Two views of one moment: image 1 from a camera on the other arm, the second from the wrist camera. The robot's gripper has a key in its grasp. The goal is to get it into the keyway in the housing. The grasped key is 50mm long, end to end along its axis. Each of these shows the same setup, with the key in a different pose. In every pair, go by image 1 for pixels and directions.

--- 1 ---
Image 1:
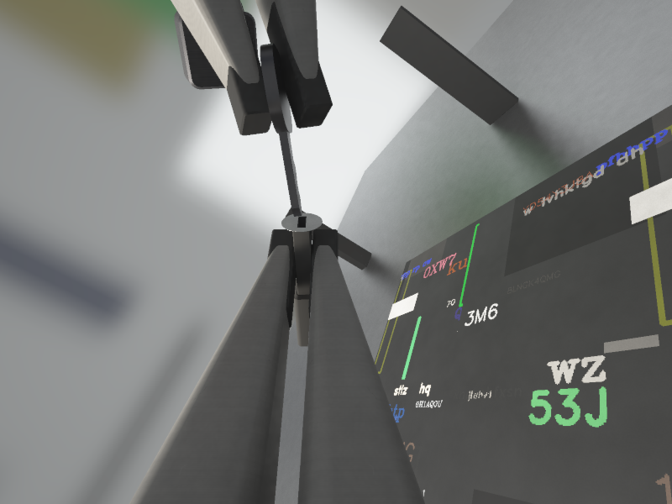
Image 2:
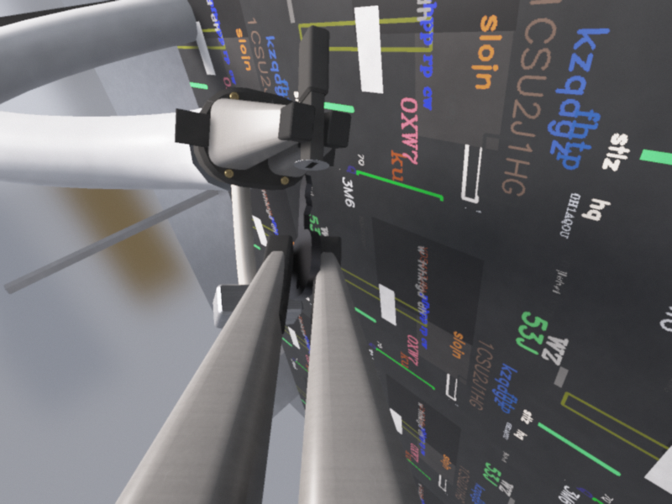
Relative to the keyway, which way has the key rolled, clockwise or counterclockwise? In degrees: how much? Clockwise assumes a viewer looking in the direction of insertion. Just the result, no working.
0°
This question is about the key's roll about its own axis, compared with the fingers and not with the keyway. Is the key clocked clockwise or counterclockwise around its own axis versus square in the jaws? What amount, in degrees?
25° clockwise
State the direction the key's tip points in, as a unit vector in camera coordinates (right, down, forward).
[0.14, 0.96, 0.25]

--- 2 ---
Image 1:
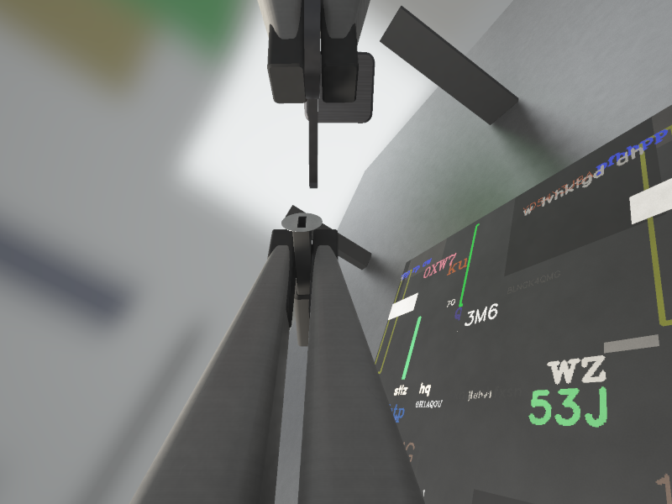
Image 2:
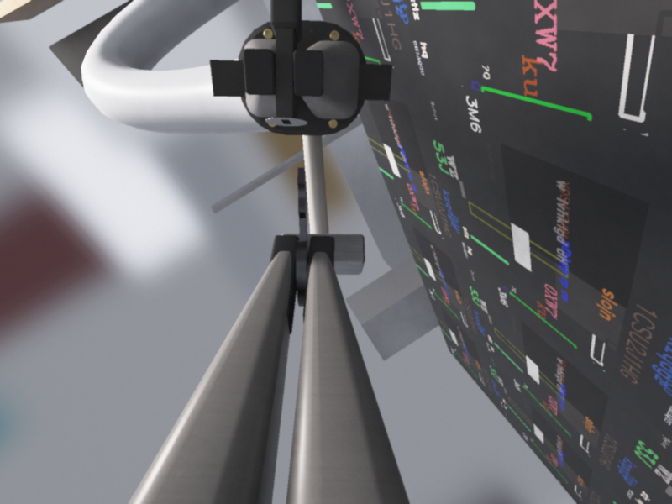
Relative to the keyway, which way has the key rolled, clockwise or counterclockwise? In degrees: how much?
0°
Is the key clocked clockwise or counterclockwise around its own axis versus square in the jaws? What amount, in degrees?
0°
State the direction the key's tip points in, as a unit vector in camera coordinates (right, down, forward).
[-0.03, 0.84, 0.54]
